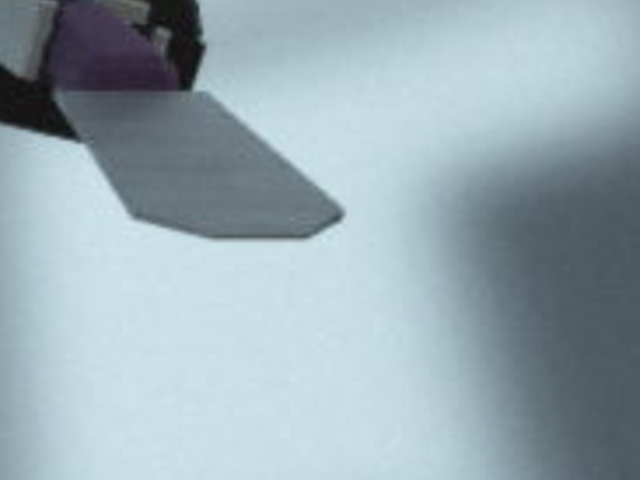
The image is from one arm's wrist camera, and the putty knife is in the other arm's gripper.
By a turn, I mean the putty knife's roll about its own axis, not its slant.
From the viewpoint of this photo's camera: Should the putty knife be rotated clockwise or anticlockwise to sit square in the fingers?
clockwise
